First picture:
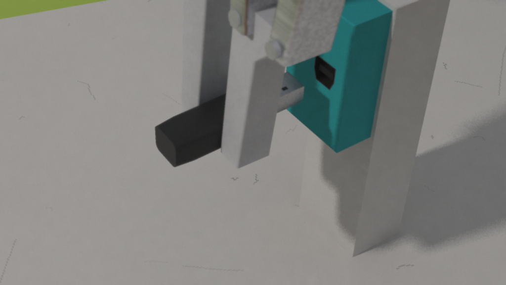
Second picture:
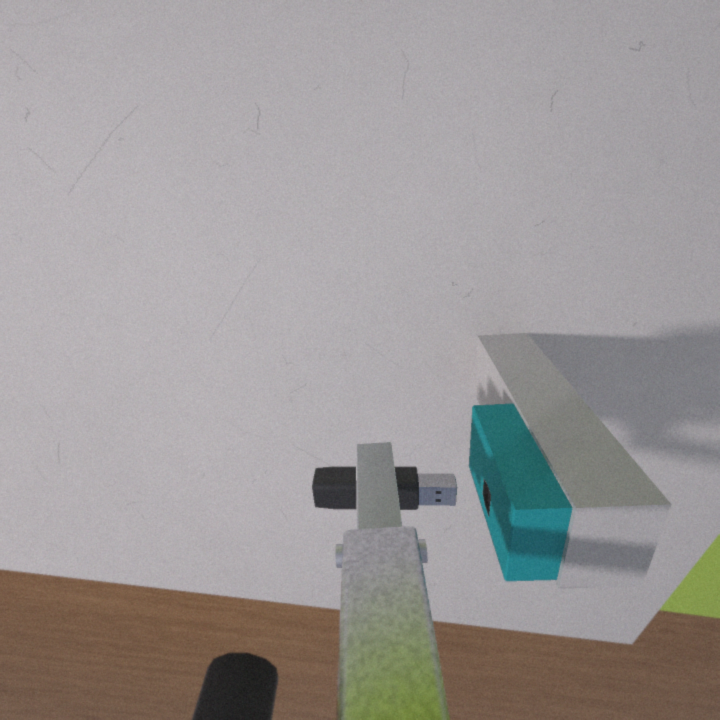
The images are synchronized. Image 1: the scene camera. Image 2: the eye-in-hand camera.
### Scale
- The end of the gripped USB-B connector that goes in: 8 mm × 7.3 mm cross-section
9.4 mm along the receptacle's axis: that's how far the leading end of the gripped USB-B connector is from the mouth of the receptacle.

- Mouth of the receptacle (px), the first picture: [324, 73]
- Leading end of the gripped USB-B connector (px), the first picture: [295, 87]
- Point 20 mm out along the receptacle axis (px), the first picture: [271, 95]
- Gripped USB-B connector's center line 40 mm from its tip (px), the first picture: [181, 139]
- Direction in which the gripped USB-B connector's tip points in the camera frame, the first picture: [0.81, -0.38, 0.43]
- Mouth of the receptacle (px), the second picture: [486, 496]
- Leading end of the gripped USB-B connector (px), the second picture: [455, 488]
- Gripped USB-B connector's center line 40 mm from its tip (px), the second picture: [331, 487]
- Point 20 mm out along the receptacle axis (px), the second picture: [423, 498]
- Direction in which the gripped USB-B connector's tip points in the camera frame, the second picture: [1.00, -0.02, -0.08]
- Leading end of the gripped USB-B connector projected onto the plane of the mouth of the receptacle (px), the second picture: [484, 486]
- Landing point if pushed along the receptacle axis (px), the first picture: [320, 77]
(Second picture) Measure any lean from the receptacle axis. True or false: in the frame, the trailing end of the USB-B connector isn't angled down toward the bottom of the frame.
True
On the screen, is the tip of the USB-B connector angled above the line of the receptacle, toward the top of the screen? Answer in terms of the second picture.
No
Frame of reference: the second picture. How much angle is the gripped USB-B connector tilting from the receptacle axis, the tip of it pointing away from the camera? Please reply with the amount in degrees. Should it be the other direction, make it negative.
-1
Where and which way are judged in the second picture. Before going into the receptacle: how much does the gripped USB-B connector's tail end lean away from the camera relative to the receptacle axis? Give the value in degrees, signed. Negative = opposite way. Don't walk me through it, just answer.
1
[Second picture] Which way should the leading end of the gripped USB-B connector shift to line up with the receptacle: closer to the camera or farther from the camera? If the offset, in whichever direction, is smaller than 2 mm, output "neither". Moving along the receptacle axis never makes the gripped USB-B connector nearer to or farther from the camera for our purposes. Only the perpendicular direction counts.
neither
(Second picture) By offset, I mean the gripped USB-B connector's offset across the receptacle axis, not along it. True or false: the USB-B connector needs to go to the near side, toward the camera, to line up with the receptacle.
True
